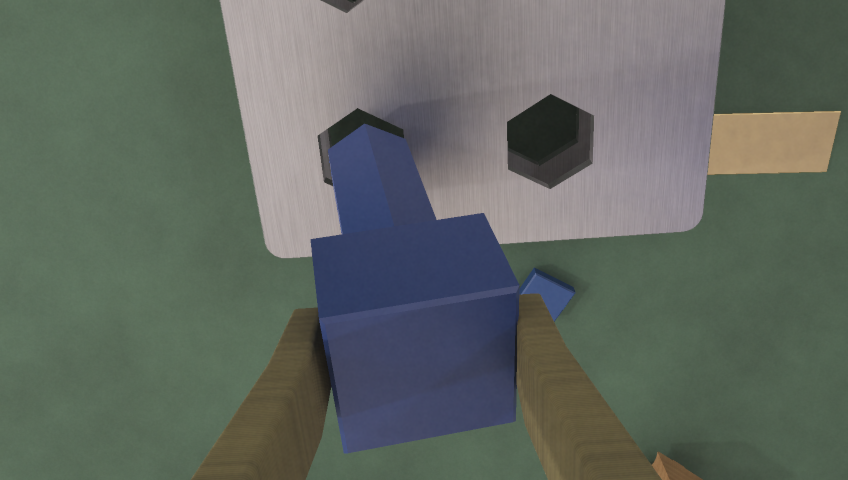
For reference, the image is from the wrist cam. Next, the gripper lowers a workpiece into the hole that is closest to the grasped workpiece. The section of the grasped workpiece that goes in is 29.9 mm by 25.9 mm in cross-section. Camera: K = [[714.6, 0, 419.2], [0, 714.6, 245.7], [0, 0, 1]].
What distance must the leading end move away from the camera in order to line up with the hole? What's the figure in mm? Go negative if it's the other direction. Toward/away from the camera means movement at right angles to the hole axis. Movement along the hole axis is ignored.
-0.2

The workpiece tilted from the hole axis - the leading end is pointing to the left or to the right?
left

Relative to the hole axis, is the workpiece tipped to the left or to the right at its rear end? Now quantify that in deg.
12 degrees right

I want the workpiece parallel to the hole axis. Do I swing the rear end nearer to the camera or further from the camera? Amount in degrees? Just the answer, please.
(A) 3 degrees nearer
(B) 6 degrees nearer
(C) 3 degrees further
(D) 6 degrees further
B

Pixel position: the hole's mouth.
(362, 156)

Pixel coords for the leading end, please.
(369, 164)

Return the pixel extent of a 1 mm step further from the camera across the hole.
2.8

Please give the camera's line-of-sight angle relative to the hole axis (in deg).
19

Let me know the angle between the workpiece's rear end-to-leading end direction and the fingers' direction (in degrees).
14

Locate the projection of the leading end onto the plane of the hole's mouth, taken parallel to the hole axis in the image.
(370, 158)
